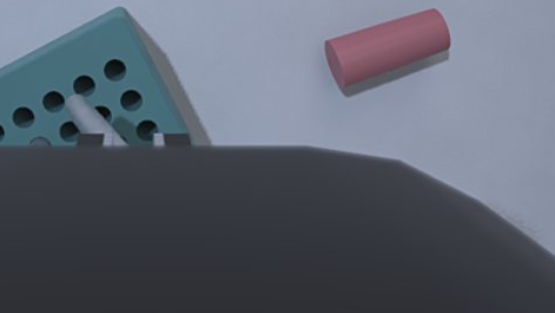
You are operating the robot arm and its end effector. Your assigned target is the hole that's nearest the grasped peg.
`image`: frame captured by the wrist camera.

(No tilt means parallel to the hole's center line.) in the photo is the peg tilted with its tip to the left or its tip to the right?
left
